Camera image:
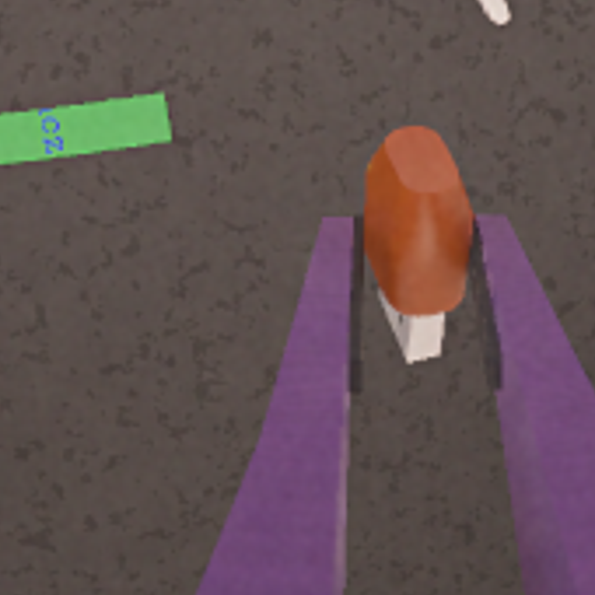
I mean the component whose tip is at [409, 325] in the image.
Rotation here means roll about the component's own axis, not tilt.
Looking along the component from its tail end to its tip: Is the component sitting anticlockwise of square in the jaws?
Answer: Yes
